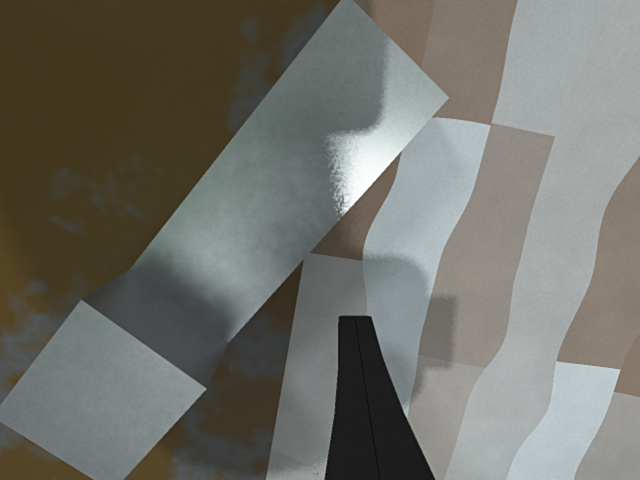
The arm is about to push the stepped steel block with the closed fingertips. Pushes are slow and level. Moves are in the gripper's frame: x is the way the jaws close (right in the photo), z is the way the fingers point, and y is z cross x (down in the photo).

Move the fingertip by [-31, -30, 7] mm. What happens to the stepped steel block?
It slides, and turns counterclockwise by about 25° (seen from above).

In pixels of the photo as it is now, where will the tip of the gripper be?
[243, 222]

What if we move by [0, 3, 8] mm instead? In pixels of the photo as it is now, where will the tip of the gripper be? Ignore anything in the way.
[351, 316]

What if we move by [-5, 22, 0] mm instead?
[336, 379]

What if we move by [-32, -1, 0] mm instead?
[245, 324]
